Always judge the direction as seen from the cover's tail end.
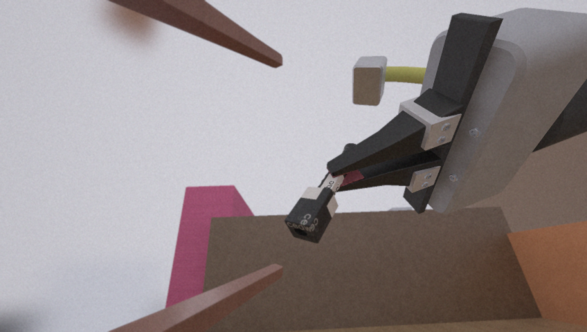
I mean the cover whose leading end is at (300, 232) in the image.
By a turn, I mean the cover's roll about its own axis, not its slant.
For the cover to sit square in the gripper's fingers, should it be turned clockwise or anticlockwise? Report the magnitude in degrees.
anticlockwise, 17°
